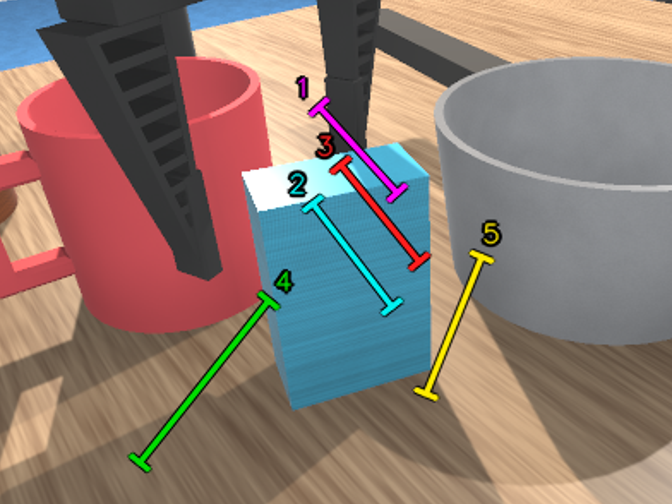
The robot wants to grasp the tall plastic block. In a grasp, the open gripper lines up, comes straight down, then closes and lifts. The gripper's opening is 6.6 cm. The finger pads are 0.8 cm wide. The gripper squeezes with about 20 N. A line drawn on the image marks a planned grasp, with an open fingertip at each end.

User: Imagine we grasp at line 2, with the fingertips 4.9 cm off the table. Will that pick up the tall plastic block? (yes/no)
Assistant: yes
